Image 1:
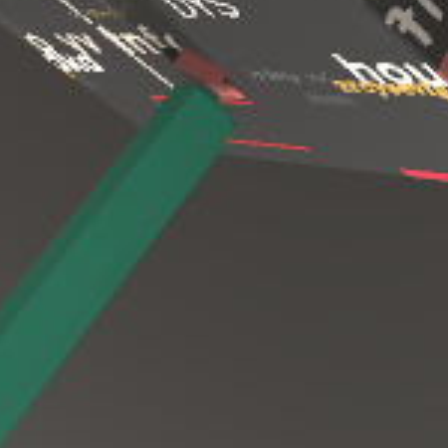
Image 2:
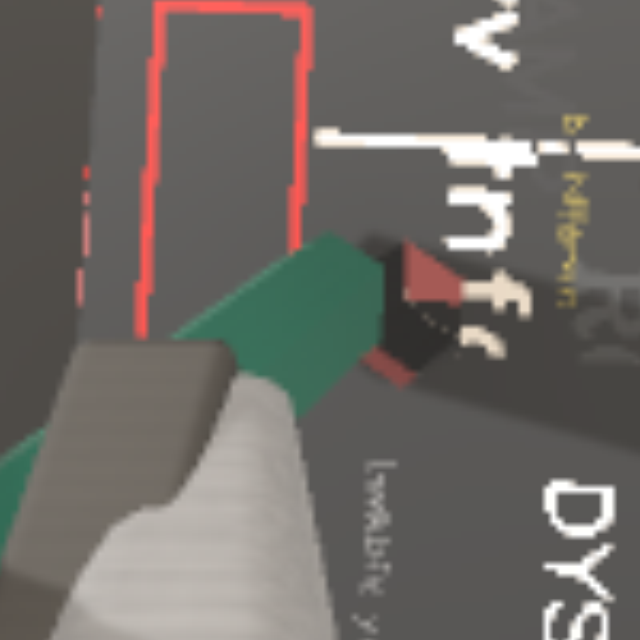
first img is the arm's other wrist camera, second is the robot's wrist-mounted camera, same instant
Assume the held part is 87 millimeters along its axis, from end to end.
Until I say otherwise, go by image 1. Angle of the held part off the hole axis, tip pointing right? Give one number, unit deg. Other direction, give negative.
10
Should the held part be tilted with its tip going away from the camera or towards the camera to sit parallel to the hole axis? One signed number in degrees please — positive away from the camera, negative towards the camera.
0
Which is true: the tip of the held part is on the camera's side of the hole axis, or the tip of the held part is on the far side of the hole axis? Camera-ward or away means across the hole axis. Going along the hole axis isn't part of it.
Far side
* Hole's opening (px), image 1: (196, 67)
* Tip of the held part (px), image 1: (208, 103)
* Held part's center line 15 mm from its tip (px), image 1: (117, 221)
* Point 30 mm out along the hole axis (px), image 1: (45, 347)
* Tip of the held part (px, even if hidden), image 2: (326, 301)
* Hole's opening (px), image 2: (404, 314)
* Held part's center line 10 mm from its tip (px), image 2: (280, 339)
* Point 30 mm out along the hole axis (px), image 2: (170, 503)
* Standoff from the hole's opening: 2 mm
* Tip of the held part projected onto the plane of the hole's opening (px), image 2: (339, 291)
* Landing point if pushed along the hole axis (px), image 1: (216, 87)
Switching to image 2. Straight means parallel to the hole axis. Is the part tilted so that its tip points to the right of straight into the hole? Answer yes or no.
no
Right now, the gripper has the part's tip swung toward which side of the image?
Left
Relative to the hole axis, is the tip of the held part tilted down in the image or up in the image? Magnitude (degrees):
5° down
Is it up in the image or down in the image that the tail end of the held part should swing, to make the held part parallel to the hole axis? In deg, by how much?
5° down
